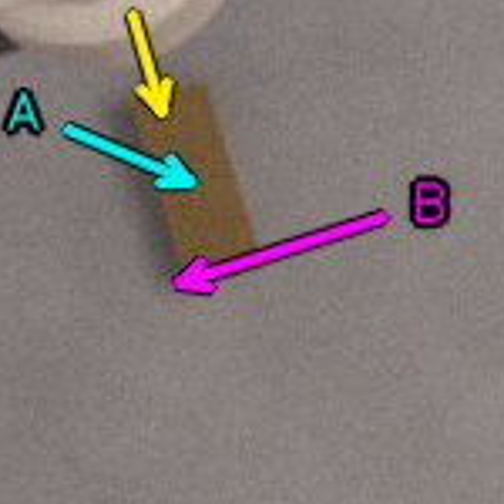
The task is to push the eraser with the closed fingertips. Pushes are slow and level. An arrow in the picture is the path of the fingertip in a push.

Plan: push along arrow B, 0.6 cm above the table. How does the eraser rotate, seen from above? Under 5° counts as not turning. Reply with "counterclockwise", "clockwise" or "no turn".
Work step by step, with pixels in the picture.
The push goes from (382, 217) to (180, 283).
In the picture, it goes mostly left.
The center of mass is at (197, 185).
The push's line passes below the center of mass.
Pushing left, below the center of mass, turns it clockwise.
Answer: clockwise
